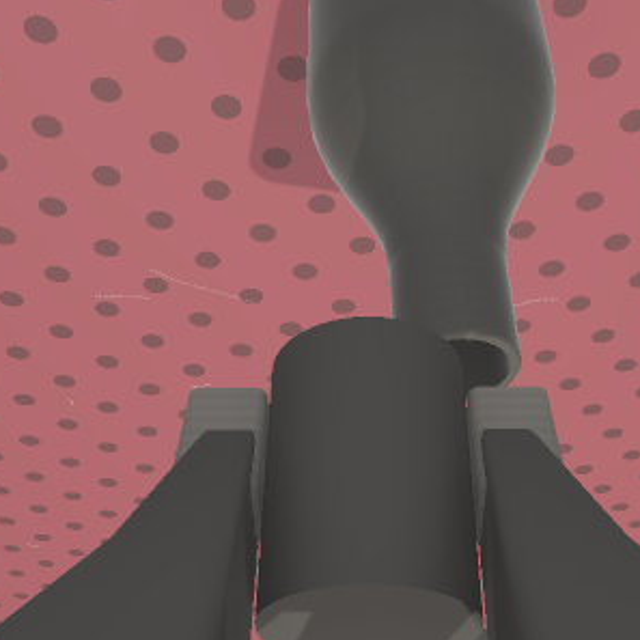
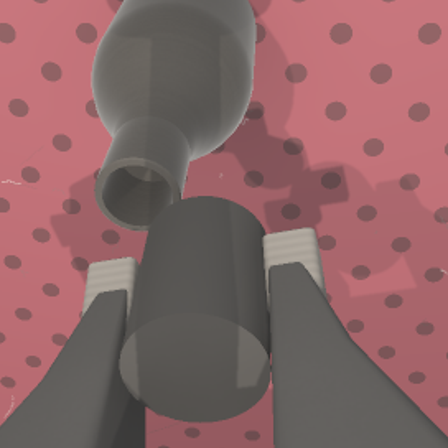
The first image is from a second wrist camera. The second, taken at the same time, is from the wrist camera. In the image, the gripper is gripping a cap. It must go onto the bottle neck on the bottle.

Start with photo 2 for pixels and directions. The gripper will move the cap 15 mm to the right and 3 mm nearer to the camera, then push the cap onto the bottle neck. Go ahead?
Not yet. That move goes the wrong way. Shift the cap 15 mm to the left and 3 mm nearer to the camera. Then guide it straight on.
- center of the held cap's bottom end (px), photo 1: (367, 373)
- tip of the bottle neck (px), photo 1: (457, 369)
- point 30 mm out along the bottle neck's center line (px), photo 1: (480, 588)
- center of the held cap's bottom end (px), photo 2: (207, 246)
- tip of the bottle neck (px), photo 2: (137, 196)
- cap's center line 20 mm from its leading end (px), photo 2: (200, 320)
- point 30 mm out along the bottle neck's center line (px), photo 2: (105, 300)
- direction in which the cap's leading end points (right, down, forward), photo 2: [0.06, -0.50, 0.86]
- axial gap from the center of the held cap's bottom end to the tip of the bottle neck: 7 mm
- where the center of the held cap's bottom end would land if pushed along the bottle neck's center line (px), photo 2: (210, 226)
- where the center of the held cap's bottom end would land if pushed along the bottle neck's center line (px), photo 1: (365, 329)
